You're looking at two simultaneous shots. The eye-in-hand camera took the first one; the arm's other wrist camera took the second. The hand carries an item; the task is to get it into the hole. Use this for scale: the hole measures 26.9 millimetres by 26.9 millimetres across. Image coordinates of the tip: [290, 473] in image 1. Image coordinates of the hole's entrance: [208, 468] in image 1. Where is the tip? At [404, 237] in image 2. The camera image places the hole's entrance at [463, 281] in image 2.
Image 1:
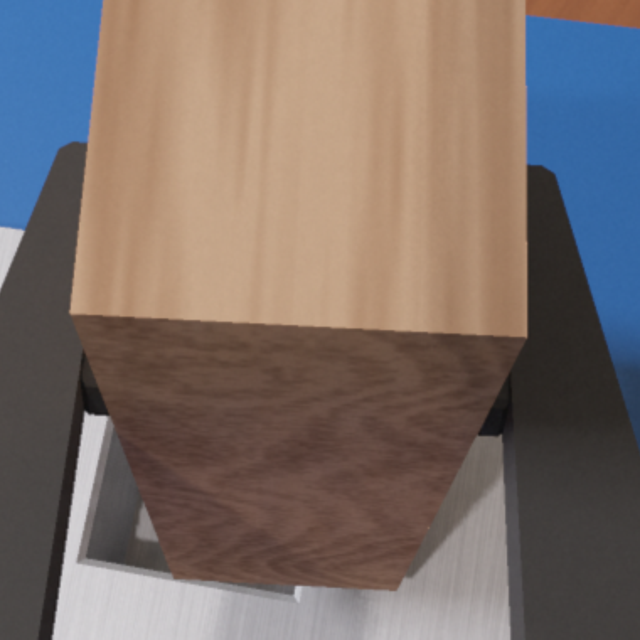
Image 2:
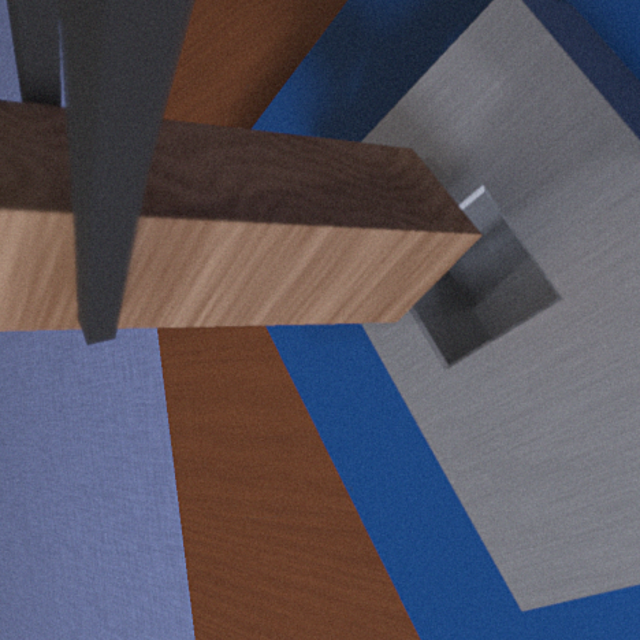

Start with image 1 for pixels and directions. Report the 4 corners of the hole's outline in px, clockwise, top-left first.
[128, 349], [330, 381], [293, 595], [83, 557]

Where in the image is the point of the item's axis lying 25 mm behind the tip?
[293, 425]

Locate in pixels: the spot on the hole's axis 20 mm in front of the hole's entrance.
[181, 442]

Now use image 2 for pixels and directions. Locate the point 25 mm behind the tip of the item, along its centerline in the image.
[313, 232]

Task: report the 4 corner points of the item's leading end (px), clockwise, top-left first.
[412, 148], [482, 234], [396, 322], [342, 239]

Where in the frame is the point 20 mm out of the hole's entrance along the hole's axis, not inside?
[405, 285]

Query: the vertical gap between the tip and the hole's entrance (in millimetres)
11.3 mm

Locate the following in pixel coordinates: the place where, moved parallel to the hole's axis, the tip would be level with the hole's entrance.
[436, 236]

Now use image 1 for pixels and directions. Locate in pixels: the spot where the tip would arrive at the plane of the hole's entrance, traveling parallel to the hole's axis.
[300, 486]

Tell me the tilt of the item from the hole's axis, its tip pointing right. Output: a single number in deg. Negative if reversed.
-7

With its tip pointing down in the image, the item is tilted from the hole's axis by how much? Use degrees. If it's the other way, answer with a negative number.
3

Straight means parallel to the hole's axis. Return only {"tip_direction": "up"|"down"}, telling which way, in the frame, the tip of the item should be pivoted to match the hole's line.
{"tip_direction": "up"}

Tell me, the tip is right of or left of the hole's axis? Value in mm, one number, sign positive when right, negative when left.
11.8

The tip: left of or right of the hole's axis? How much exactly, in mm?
Right, 11.8 mm

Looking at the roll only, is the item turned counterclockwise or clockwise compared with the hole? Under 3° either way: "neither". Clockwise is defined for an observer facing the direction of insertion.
Counterclockwise

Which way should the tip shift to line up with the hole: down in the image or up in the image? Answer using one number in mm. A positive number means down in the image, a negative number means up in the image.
-2.5

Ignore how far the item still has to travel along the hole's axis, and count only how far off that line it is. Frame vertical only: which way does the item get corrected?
Toward the top
